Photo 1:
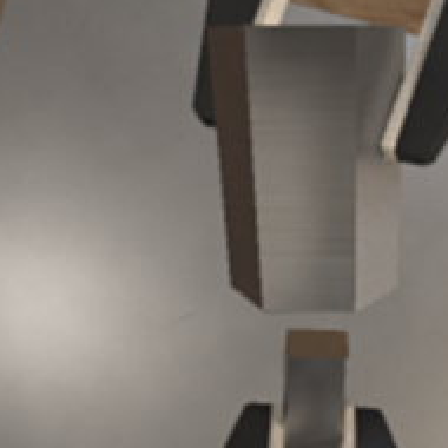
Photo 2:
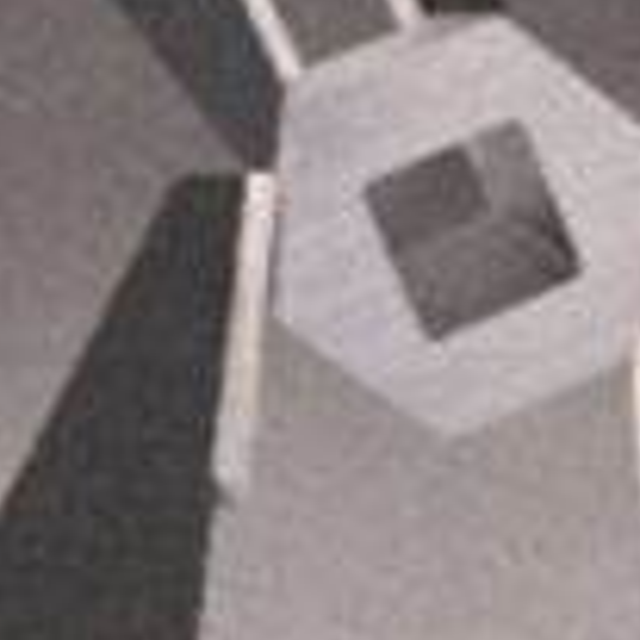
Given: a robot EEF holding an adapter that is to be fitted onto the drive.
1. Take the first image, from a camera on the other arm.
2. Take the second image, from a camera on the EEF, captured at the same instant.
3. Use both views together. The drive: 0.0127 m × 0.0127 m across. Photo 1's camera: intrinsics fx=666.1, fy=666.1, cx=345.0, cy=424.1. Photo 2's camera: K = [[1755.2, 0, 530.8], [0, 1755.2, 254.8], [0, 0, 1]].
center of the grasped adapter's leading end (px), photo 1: (313,288)
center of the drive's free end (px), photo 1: (316,343)
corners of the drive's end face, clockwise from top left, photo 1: (286,328), (347,331), (349,359), (283,356)
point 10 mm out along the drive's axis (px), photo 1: (319,296)
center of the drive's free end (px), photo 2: (412,182)
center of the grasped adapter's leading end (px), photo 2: (418,176)
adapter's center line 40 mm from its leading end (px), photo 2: (469,226)
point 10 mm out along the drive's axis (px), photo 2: (412,189)
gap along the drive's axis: 12 mm
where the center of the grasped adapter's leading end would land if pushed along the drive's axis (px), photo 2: (418,169)
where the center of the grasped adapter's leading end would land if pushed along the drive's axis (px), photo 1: (311,345)
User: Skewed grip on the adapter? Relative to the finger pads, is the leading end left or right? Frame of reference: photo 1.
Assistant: right
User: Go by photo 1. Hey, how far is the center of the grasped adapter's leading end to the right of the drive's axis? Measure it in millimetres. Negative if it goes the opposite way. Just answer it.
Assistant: -1
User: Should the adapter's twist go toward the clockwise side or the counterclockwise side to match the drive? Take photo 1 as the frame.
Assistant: counterclockwise
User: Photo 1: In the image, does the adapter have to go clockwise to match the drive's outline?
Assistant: No.
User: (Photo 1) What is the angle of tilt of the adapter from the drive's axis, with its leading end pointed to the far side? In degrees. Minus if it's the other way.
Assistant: -4
